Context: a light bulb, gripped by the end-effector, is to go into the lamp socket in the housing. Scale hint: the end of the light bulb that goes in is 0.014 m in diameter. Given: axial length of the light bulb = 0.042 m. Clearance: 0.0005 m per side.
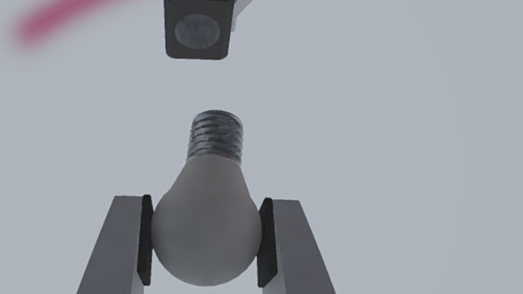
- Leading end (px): (217, 125)
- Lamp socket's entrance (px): (197, 32)
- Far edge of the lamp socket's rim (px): (198, 49)
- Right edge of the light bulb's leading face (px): (243, 127)
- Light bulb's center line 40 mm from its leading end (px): (200, 275)
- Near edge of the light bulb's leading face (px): (218, 108)
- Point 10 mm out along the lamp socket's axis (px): (197, 51)
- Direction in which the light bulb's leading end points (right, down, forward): [0.13, -0.86, 0.49]
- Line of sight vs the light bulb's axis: 52.8°
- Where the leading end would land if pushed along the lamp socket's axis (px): (214, 32)
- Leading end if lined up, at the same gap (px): (196, 125)
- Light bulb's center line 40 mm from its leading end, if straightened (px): (220, 276)
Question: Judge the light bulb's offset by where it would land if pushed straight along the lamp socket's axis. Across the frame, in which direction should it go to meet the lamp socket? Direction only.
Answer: left
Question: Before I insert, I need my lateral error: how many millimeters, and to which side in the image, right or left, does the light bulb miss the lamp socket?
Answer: 6 mm, right
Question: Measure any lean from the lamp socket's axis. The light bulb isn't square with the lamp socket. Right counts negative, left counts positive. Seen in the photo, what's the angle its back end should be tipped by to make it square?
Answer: -6.0°
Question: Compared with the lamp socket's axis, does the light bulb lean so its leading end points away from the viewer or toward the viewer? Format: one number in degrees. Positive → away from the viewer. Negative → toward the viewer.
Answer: -0.7
